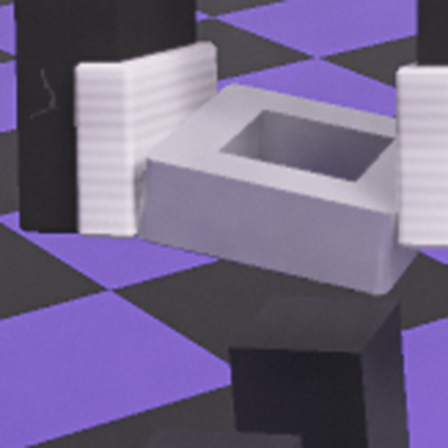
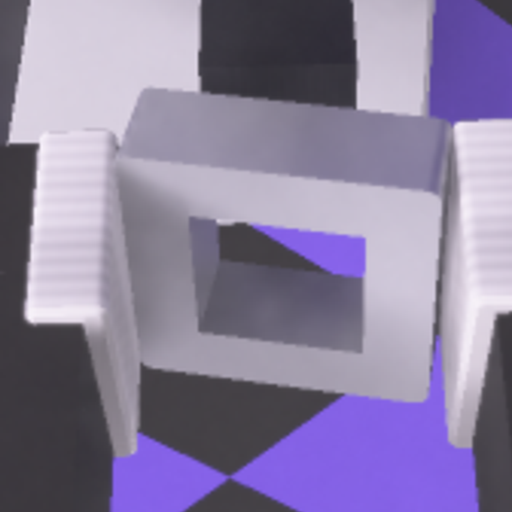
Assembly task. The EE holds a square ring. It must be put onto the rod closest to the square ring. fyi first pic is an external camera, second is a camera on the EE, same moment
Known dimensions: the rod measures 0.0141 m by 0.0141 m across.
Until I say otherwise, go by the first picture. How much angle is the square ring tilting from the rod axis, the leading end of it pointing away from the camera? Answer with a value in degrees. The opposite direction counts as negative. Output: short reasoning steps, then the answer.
If it were straight, the square ring would be seen about 71° from end-on
It's seen about 68° from end-on
Its back end leans 71 - 68 = 3° toward the camera, so its leading end points away from the camera
Answer: 3

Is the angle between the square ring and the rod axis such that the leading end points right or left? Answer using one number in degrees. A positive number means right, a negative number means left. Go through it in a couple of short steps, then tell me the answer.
Leading end at (298,224)
10 mm back along its center line: (309,134)
If it were straight, that would be at (290,132)
The difference has a component of 18.8 px right
At about 9.81 px/mm, that's 18.8 / 9.81 = 1.9 mm
Its back end leans asin(1.9 / 10) = 11° that way, so its leading end points left
Answer: -11

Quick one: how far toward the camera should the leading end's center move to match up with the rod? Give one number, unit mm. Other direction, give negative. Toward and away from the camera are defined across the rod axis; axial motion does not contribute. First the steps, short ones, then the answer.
The first picture: leading end at (298,224), rod at (315,323)
The second picture: leading end at (296,213), rod at (279,125)
Let g be the gap along the axis, d the offset away from the first picture's camera, and s the offset to the right in the first picture
s ≈ -0.9 mm
In the first picture it looks 10.2 mm out along the axis: 0.93 g + 0.37 d = 10.2
In the second picture it looks 7.7 mm out along the axis: 0.66 g + 0.7 d + 0.25 s = 7.7
Solving: g = 10.3 mm, d = 1.6 mm
Answer: 1.6

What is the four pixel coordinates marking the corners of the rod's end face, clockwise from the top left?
(272,295), (399,300), (360,352), (228,347)

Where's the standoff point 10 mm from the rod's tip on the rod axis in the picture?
(307,232)

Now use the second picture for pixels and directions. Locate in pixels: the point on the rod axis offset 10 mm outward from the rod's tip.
(281,201)

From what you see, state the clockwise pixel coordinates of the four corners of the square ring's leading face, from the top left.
(138,83), (455,117), (439,329), (162,294)

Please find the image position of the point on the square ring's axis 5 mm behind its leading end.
(286,254)

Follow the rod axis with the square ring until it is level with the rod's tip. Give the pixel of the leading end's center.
(294,134)

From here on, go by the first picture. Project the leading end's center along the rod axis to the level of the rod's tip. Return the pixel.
(306,318)
